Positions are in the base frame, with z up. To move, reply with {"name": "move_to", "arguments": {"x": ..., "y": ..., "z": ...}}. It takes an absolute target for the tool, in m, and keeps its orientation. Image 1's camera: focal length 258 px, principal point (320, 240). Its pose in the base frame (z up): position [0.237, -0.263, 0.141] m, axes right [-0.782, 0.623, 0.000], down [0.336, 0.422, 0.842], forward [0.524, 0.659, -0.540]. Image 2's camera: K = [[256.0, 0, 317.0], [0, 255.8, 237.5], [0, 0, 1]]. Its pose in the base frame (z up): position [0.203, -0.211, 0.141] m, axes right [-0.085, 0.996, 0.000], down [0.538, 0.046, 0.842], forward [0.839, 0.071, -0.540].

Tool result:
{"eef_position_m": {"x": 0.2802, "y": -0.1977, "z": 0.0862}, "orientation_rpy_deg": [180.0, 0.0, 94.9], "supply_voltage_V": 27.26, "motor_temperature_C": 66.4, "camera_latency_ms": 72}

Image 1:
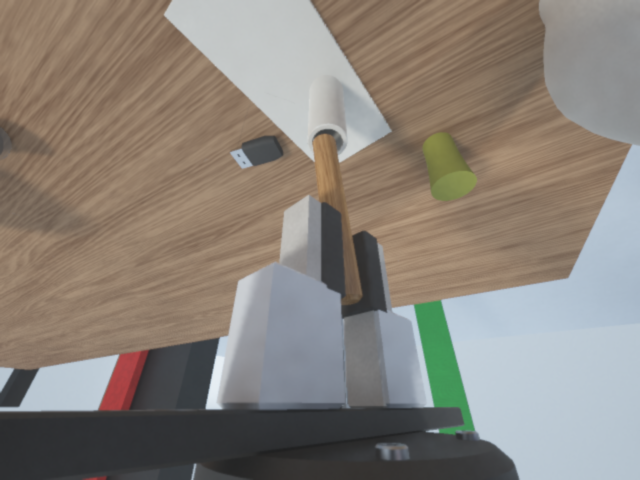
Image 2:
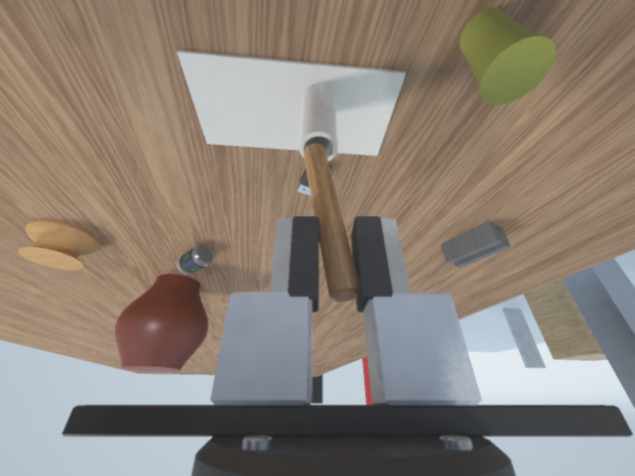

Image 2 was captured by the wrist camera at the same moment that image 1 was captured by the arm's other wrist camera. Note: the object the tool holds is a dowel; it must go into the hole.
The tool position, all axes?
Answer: {"x": 0.2802, "y": -0.1977, "z": 0.0862}
